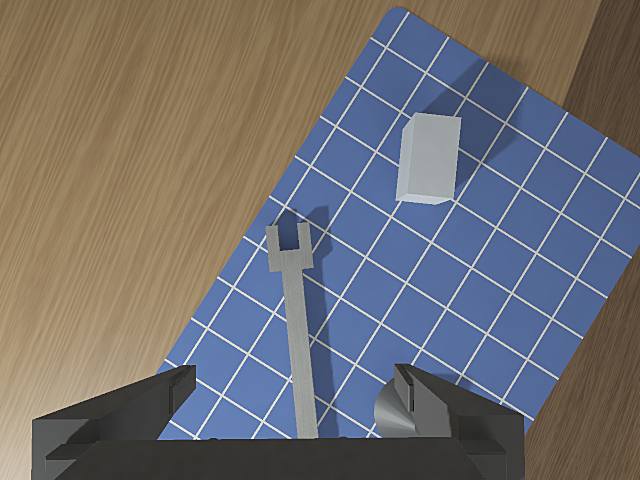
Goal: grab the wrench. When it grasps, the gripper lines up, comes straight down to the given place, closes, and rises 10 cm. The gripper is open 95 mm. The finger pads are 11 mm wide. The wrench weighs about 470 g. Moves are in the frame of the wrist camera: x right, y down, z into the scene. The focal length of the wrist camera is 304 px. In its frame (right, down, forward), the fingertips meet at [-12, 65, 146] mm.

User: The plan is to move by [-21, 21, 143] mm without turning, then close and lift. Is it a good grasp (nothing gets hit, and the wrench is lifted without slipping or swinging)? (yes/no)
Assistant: no

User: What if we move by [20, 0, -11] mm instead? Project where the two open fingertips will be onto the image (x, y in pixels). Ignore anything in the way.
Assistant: [231, 387] and [444, 385]

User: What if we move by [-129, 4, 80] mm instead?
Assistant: [66, 333] and [195, 332]

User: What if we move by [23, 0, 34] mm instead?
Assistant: [258, 350] and [418, 349]

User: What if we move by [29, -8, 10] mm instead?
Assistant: [260, 351] and [444, 350]

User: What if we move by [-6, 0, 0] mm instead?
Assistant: [184, 376] and [382, 374]

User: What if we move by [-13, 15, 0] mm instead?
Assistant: [170, 407] and [367, 406]

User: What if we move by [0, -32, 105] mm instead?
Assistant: [248, 280] and [363, 279]
